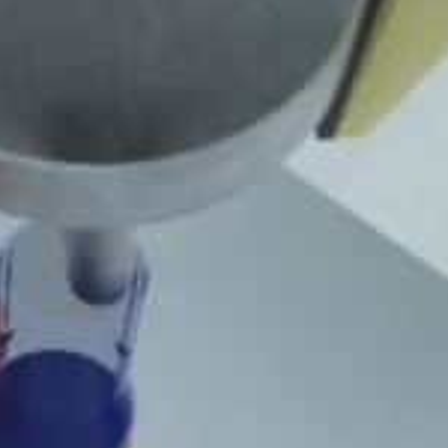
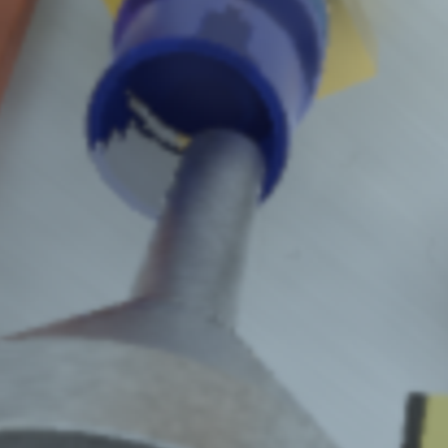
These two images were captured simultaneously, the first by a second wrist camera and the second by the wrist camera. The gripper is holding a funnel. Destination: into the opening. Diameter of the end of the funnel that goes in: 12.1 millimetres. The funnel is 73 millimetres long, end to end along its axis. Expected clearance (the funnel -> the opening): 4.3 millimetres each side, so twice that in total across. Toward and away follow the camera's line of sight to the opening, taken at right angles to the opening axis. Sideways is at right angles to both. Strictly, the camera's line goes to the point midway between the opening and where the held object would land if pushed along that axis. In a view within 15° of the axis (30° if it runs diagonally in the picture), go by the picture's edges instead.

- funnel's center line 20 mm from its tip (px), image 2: [195, 263]
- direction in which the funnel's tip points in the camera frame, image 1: [0.00, 0.37, 0.93]
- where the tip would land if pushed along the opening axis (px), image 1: [98, 284]
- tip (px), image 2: [223, 163]
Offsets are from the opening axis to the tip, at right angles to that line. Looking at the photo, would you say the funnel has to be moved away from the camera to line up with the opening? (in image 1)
Yes
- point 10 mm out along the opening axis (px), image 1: [77, 224]
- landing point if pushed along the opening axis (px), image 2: [224, 159]
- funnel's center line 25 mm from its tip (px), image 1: [99, 197]
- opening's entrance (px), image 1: [72, 267]
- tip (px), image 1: [99, 278]
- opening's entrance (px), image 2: [188, 136]
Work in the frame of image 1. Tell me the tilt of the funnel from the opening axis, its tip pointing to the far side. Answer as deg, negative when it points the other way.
15
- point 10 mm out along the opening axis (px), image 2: [178, 163]
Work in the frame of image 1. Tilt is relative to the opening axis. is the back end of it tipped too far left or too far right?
left
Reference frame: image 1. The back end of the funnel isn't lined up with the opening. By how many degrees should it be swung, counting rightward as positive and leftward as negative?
+4°
